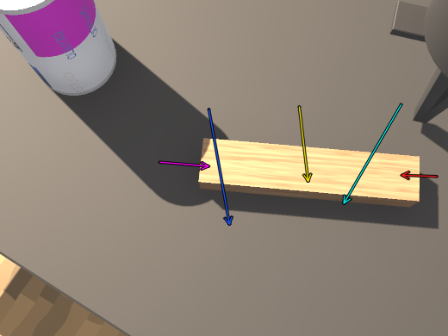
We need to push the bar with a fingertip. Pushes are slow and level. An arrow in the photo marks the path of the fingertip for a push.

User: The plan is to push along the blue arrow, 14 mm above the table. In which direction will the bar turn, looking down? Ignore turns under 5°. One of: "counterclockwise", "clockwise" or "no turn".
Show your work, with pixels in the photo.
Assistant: The push goes from (208, 109) to (229, 224).
In the photo, it goes mostly down.
The center of mass is at (307, 173).
The push's line passes left of the center of mass.
Pushing down, left of the center of mass, turns it counterclockwise.
Answer: counterclockwise
